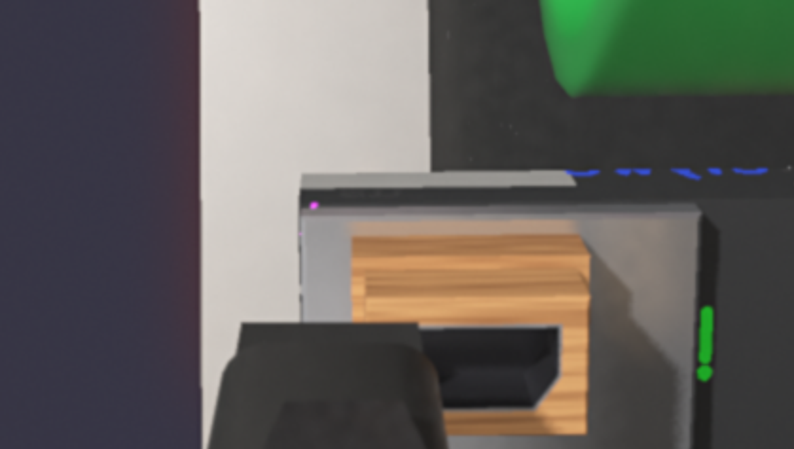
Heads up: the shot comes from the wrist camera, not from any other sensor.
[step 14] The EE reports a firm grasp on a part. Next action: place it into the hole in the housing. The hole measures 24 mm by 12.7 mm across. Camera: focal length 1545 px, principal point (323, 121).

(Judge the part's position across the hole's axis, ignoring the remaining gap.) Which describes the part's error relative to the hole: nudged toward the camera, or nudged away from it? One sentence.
It's nudged toward the camera.
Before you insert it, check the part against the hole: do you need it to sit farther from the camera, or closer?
Farther
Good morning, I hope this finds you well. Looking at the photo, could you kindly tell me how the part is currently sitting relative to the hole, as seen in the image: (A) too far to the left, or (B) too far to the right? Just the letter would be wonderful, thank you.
A
